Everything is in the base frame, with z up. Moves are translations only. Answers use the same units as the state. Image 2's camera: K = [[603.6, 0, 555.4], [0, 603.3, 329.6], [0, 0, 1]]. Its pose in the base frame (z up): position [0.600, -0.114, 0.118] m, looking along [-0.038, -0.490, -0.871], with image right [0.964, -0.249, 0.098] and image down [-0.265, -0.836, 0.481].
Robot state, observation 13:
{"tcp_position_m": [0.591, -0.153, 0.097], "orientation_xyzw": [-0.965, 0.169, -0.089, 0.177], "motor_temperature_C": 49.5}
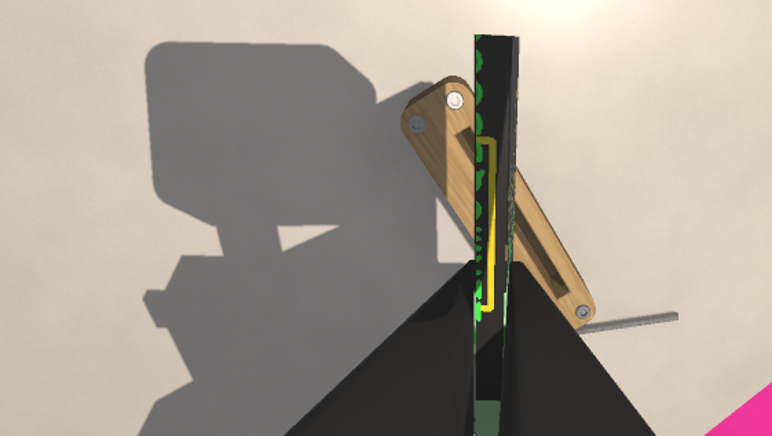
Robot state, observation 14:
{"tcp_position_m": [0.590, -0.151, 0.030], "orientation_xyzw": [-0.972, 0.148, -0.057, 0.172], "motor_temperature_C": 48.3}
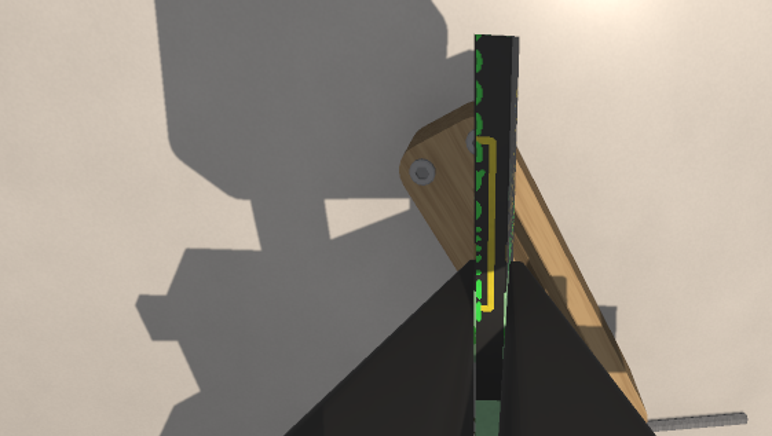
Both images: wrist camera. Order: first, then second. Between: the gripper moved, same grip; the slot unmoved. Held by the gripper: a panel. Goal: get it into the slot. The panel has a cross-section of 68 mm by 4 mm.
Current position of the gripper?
[0.590, -0.151, 0.030]
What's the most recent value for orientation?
[-0.972, 0.148, -0.057, 0.172]
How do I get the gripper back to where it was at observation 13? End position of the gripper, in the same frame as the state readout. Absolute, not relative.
[0.591, -0.153, 0.097]
